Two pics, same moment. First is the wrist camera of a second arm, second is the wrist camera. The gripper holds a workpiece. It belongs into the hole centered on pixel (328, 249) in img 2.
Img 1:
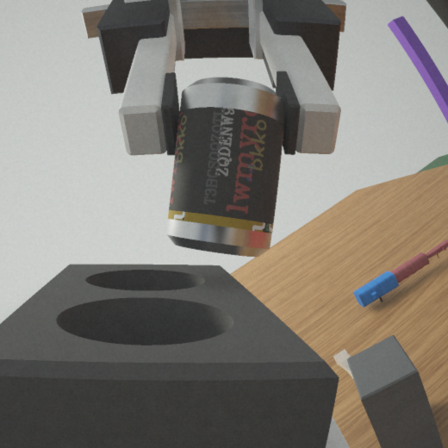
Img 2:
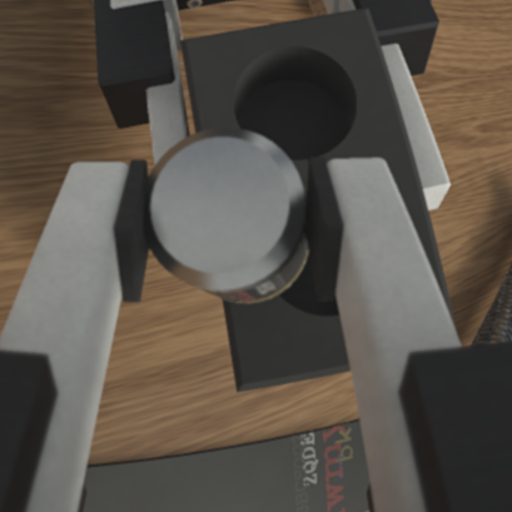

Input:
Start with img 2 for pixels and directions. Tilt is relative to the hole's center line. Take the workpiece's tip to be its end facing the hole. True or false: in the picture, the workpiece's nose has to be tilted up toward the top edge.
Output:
False
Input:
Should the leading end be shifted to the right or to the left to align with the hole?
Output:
right
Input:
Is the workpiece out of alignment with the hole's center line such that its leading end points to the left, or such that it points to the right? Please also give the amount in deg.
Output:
right, 5.8°
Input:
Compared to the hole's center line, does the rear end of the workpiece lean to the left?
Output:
yes
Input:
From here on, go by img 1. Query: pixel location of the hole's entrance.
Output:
(145, 278)
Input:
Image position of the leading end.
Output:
(216, 249)
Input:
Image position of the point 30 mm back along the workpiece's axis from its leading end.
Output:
(232, 112)
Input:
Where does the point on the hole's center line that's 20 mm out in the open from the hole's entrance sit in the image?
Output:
(145, 187)
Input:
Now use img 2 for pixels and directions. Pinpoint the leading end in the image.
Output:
(248, 243)
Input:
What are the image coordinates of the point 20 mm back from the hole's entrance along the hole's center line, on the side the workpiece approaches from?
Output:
(342, 226)
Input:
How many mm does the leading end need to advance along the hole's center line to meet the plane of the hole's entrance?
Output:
6.9 mm
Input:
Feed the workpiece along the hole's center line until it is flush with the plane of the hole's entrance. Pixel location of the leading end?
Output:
(249, 250)
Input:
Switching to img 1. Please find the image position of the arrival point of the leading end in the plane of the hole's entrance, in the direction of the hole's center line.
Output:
(215, 281)
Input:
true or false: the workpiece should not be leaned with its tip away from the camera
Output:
false
